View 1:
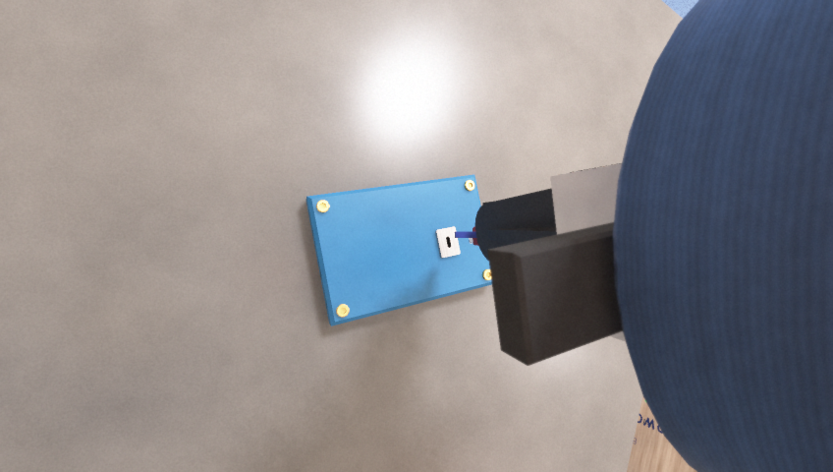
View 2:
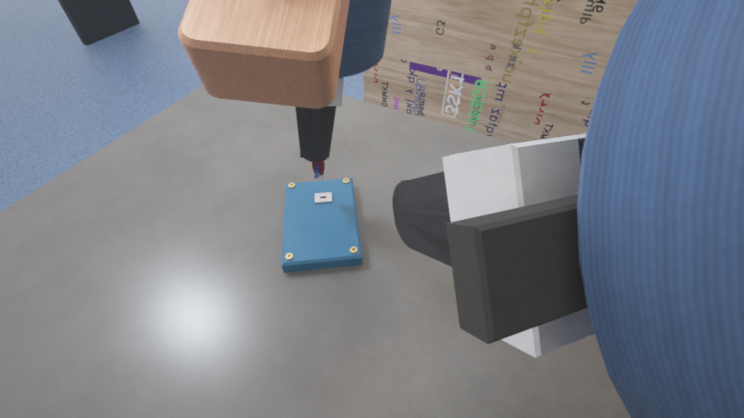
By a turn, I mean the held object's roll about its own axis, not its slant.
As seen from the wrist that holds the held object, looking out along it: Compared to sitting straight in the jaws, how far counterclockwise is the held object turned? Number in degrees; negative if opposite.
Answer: -11

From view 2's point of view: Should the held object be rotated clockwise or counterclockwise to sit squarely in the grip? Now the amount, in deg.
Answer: 11° counterclockwise

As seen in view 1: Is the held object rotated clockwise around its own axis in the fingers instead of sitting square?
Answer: yes

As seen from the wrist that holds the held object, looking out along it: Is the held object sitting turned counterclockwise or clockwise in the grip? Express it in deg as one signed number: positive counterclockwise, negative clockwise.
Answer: -11
